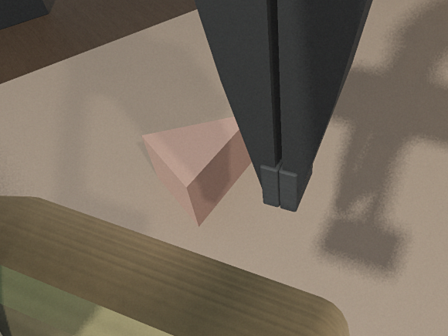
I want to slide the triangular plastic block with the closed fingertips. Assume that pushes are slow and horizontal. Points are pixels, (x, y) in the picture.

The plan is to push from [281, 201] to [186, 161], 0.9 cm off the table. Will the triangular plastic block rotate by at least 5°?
Yes.
